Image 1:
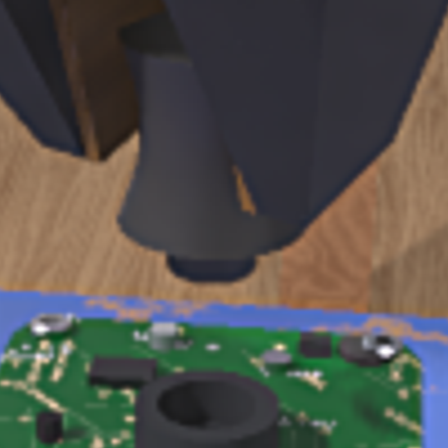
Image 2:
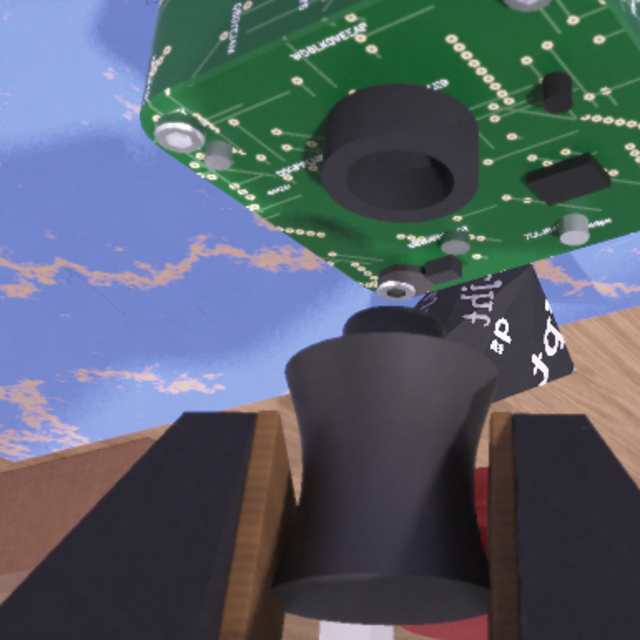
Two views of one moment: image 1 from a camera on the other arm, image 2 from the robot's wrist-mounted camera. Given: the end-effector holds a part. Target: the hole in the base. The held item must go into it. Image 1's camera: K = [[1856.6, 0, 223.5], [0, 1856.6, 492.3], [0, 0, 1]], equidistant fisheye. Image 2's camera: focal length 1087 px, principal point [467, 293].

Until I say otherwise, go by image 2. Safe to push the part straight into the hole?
Yes. It's lined up and straight, so push it straight in.
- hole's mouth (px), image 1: [207, 404]
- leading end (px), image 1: [211, 266]
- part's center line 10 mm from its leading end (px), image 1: [213, 186]
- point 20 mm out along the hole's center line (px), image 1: [211, 252]
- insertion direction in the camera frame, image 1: [-0.03, 0.85, 0.53]
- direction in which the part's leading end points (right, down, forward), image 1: [-0.03, 0.85, 0.53]
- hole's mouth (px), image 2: [400, 181]
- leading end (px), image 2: [394, 327]
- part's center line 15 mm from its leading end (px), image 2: [389, 465]
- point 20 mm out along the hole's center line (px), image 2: [393, 342]
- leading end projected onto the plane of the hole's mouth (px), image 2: [400, 181]
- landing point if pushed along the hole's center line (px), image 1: [207, 404]

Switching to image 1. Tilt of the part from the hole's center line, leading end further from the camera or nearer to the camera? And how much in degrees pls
0 degrees
